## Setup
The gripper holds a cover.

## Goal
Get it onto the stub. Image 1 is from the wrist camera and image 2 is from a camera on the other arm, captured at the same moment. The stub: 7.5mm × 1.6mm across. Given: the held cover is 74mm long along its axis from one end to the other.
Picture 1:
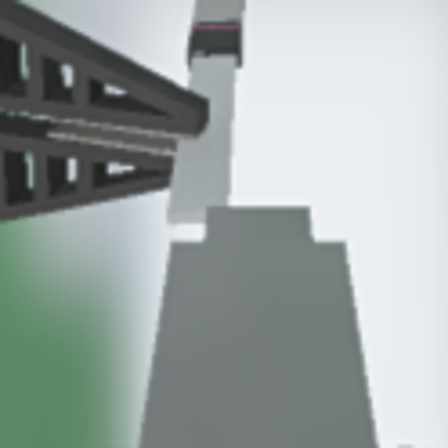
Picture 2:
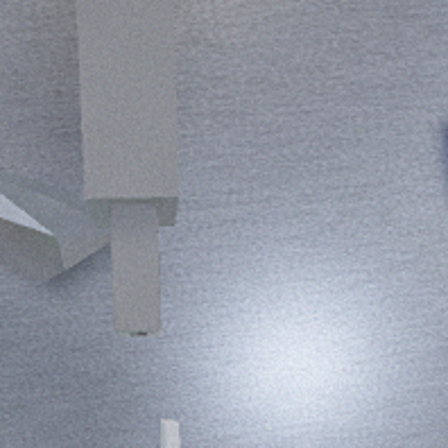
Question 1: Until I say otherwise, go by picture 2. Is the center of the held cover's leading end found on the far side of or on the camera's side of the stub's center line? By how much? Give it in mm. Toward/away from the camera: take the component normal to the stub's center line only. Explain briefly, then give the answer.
Picture 2: leading end at [138, 334], stub at [169, 421]
Picture 1: leading end at [258, 227], stub at [197, 217]
Let g be the gap along the axis, d the offset away from picture 2's camera, and s the offset to the right in picture 2
s ≈ -3.5 mm
In picture 2 it looks 11.0 mm out along the axis: 1.0 g + 0.06 d = 11.0
In picture 1 it looks 6.9 mm across the axis (right is positive): 0.99 d + 0.12 s = 6.9
Solving: g = 10.6 mm, d = 7.4 mm
Final answer: far side, 7.4 mm
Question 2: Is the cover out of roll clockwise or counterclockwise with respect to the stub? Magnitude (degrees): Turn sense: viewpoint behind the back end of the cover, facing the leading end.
clockwise, 4°
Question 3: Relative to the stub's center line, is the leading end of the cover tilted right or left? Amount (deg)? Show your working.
Leading end at [138, 334]
30 mm back along its center line: [129, 82]
If it were straight, that would be at [132, 82]
The difference has a component of 3.2 px left
At about 8.29 px/mm, that's 3.2 / 8.29 = 0.4 mm
Its back end leans asin(0.4 / 30) = 1° that way, so its leading end points right
Final answer: right, 1°
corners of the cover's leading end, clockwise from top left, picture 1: [205, 204], [310, 204], [309, 250], [207, 251]
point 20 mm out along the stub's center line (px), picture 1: [189, 295]
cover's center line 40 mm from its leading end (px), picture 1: [258, 427]
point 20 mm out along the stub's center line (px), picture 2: [165, 248]
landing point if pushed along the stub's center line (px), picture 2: [140, 418]
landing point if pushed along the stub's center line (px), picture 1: [258, 190]
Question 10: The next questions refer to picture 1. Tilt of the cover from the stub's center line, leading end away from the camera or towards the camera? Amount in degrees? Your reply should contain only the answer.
away, 1°
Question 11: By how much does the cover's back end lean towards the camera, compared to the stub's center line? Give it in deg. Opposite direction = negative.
+1
